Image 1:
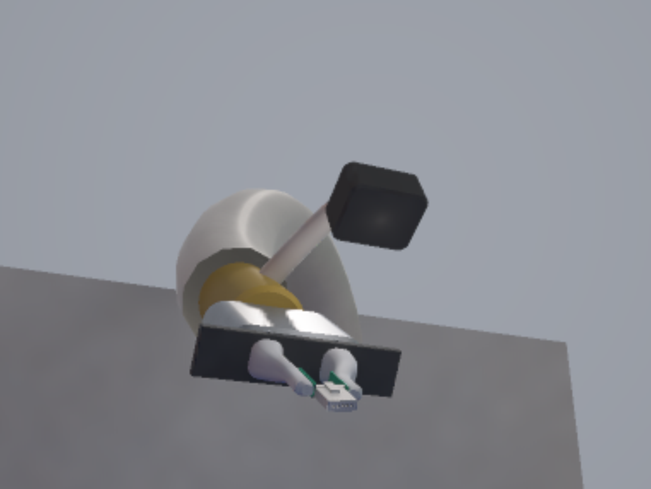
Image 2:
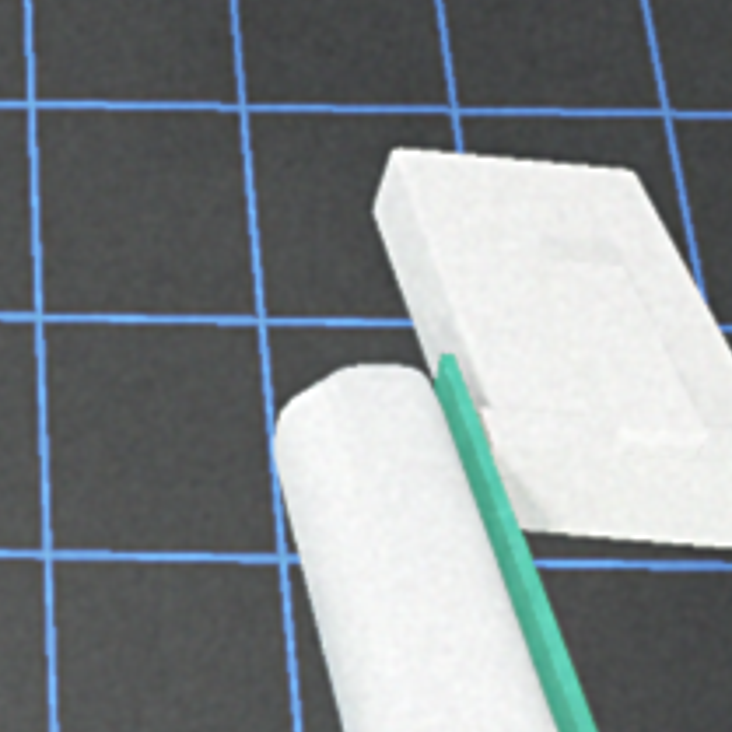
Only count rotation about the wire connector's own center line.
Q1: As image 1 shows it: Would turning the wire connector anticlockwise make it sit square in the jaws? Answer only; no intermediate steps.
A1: No
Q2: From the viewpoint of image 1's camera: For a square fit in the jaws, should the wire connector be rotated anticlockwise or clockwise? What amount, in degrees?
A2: 7° clockwise
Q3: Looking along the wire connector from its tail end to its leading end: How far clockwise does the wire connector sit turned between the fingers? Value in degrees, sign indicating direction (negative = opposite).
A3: +7
